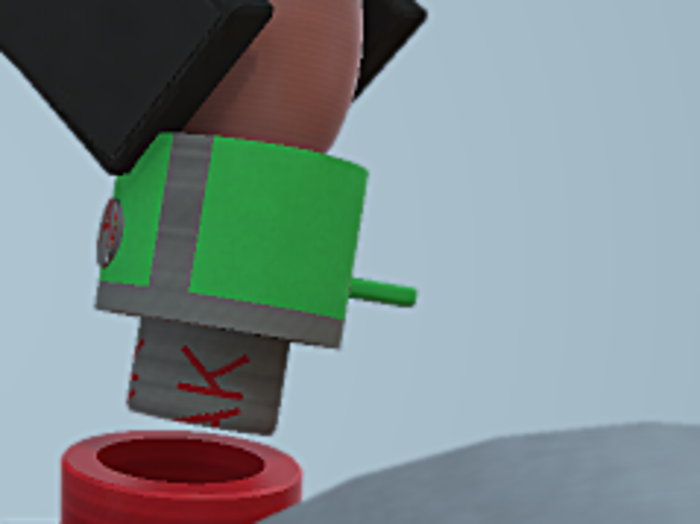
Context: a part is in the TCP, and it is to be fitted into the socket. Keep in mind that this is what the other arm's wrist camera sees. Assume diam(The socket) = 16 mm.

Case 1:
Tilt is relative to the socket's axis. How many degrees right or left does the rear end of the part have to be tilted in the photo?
7° left.

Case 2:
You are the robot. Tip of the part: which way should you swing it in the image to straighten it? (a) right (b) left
a

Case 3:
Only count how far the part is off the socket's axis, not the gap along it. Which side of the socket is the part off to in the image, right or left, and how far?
Right, 1.7 mm

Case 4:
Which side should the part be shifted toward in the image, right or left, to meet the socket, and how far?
Left, 1.7 mm

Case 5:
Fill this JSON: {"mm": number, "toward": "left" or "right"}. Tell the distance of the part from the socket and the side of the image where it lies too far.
{"mm": 1.7, "toward": "right"}

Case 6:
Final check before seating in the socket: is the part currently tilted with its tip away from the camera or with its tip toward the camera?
It is tilted with its tip 12° toward the camera.

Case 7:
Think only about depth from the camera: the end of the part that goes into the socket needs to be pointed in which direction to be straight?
Away from the camera
